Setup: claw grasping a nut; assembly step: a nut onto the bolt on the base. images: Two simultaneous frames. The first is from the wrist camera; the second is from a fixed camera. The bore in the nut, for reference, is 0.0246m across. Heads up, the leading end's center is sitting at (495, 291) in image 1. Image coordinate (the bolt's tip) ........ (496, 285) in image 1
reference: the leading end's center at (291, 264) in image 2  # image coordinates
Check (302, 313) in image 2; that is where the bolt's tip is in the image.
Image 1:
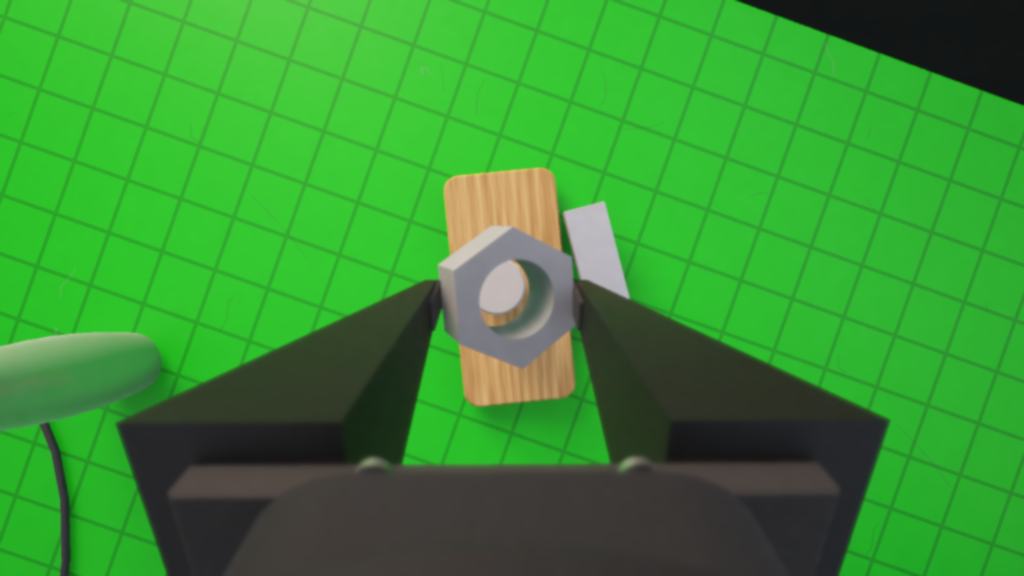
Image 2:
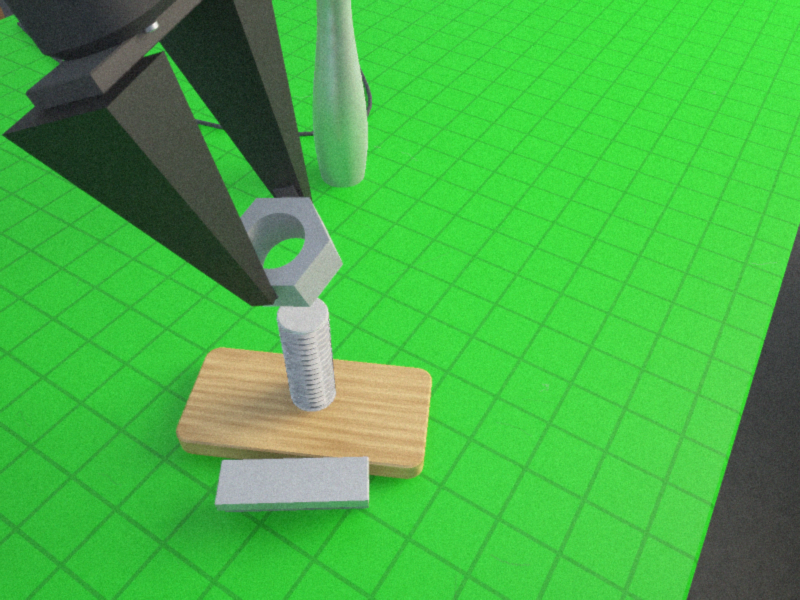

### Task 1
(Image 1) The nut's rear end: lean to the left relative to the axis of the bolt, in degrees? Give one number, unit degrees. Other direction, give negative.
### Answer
-20.6
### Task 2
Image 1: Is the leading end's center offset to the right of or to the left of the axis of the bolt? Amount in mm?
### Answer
0 mm
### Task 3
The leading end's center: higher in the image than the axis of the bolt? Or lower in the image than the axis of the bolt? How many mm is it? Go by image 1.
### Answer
2 mm lower
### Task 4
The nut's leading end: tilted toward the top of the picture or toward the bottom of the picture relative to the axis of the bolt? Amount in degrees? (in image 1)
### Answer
6.7 degrees up
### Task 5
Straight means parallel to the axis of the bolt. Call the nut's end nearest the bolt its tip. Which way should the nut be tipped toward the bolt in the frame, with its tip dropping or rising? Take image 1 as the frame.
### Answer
dropping
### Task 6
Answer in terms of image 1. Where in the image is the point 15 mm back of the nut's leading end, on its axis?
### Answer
(511, 297)
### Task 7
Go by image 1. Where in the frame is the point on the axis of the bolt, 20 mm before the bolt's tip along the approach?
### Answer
(495, 285)
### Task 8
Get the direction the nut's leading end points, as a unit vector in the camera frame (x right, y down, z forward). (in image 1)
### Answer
[-0.36, -0.12, 0.92]
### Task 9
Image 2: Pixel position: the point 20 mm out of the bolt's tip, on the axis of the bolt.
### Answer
(298, 281)
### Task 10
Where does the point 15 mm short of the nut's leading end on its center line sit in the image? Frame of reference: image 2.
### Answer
(279, 246)
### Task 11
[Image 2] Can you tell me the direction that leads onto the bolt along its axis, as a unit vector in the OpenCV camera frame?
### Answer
[-0.02, 0.68, 0.73]
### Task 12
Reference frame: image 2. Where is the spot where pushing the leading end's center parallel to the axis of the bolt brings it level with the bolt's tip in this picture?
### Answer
(298, 312)
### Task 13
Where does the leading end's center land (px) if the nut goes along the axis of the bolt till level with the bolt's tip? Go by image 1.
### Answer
(497, 290)
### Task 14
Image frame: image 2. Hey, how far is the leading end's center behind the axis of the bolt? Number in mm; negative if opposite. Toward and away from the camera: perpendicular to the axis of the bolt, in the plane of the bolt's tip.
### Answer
0
